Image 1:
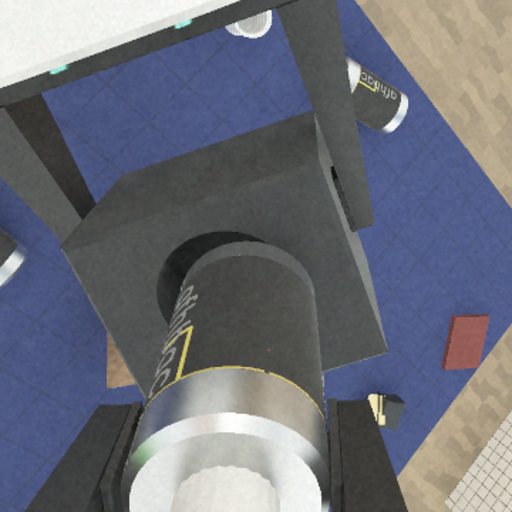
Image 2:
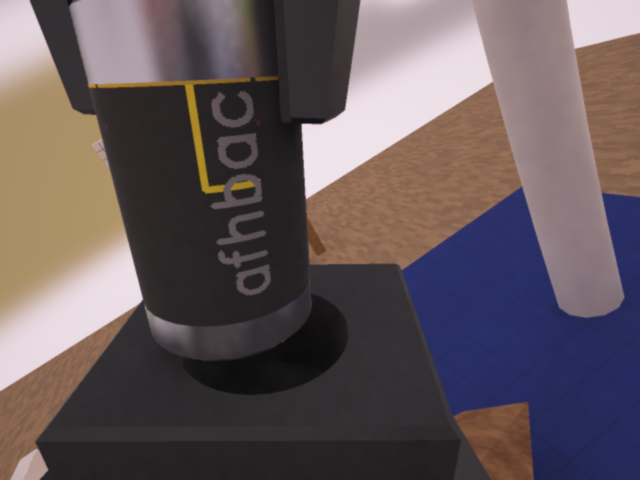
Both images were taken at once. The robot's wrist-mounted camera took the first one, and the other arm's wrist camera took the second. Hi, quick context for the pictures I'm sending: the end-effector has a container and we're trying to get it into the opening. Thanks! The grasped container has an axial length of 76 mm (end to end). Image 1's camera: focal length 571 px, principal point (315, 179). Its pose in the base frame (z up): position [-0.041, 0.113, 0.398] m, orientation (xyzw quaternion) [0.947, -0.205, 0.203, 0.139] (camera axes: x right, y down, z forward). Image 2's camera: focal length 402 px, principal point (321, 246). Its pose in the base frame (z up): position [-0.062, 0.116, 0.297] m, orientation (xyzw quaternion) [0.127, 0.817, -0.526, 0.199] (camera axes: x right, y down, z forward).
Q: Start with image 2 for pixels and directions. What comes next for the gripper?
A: Shift the container 0.007 m to the right and 0.002 m toward the viewer. Then guide it straight in.

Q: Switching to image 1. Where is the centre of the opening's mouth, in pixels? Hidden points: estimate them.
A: (227, 295)

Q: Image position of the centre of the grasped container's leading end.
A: (248, 297)

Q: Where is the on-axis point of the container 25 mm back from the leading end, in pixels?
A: (242, 356)

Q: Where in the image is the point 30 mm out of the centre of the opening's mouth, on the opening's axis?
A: (212, 363)

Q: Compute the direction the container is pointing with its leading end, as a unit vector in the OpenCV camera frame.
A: [-0.05, -0.36, 0.93]

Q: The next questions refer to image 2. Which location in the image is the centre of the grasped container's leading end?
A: (234, 315)

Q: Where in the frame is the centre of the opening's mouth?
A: (265, 331)

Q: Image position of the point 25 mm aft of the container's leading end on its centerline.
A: (219, 214)

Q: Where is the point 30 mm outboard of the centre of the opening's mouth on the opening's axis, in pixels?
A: (253, 214)

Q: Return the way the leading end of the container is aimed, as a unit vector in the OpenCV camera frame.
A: [0.04, 0.91, 0.41]

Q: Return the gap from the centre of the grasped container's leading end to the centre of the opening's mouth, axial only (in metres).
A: 0.005 m

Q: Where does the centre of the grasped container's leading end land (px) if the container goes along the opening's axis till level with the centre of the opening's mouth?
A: (237, 331)

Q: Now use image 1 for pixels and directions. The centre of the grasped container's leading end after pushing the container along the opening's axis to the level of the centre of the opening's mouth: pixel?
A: (250, 288)

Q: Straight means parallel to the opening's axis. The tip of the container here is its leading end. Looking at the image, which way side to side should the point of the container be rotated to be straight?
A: Right
